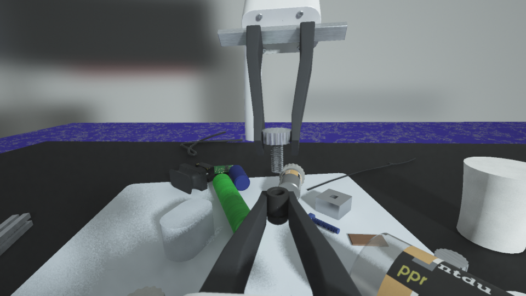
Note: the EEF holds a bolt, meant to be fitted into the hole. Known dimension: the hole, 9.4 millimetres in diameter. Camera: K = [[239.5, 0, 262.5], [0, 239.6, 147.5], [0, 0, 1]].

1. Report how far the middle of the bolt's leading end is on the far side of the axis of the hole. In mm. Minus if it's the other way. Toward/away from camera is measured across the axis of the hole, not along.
-8.4
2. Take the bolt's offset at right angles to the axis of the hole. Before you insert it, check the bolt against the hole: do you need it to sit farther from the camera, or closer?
Farther
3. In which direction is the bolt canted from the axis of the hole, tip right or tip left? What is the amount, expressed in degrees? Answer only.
right, 1°
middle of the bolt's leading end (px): (277, 171)
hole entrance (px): (277, 191)
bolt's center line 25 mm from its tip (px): (276, 134)
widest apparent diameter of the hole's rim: 13 px
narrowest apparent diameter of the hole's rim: 6 px
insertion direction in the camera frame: [0.02, 0.95, 0.30]
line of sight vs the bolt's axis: 69°
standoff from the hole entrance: 19.6 mm
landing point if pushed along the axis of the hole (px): (277, 197)
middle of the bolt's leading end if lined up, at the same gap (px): (277, 166)
